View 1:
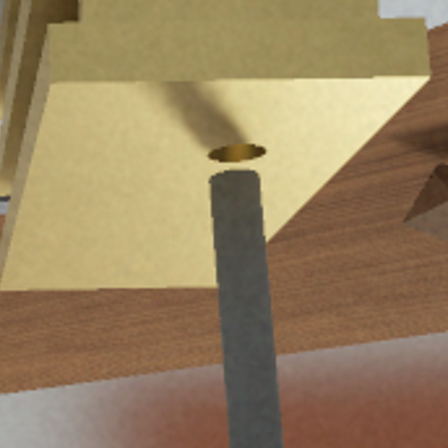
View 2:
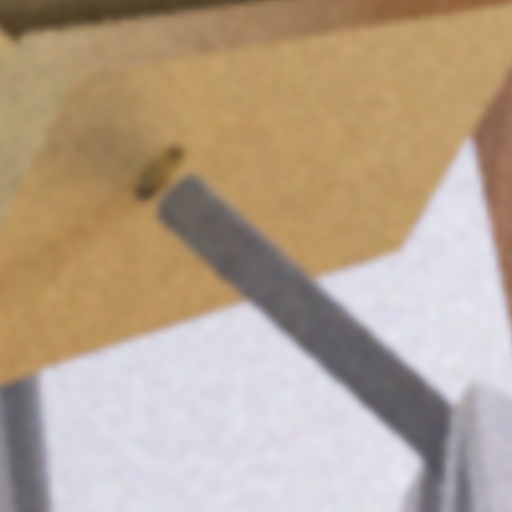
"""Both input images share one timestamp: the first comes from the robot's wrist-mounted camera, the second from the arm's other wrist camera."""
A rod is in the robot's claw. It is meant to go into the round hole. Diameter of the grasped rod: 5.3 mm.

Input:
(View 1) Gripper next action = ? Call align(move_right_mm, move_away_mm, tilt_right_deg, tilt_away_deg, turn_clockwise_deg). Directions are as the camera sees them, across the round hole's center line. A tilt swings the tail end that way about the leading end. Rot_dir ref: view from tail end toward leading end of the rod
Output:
align(0.5, 0.4, -1, 5, 0)
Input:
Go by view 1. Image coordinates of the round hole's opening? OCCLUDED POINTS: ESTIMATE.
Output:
[237, 153]
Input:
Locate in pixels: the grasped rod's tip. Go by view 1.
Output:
[234, 178]
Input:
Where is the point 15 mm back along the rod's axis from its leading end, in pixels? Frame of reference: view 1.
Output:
[245, 314]
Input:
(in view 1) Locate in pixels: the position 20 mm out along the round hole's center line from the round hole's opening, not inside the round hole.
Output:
[248, 339]
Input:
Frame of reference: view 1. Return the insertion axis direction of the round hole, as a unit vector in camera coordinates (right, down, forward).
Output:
[-0.02, -0.98, 0.18]
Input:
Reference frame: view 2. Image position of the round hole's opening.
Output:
[159, 173]
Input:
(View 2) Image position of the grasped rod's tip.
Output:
[177, 197]
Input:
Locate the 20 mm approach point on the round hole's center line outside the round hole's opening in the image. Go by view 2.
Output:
[325, 310]
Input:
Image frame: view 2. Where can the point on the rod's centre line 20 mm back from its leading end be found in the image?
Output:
[334, 338]
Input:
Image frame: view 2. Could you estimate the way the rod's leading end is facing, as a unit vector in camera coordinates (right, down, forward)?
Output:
[-0.68, -0.65, 0.35]
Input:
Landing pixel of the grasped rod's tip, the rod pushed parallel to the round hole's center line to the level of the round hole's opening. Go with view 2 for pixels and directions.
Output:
[154, 179]
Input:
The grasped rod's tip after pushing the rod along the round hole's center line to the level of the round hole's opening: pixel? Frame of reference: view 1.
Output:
[232, 152]
